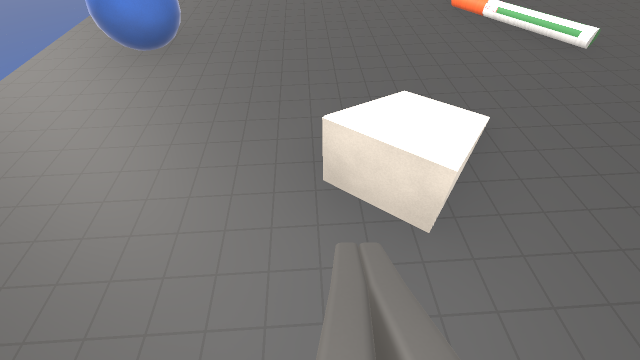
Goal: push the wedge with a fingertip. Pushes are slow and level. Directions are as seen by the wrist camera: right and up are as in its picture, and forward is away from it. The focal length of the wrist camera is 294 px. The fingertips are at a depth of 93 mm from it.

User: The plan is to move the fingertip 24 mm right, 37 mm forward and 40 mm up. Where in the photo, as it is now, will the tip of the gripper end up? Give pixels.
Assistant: (400, 158)

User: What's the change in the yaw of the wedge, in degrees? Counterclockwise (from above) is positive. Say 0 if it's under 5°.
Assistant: 0

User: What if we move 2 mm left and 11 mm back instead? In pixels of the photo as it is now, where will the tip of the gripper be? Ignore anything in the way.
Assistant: (355, 290)
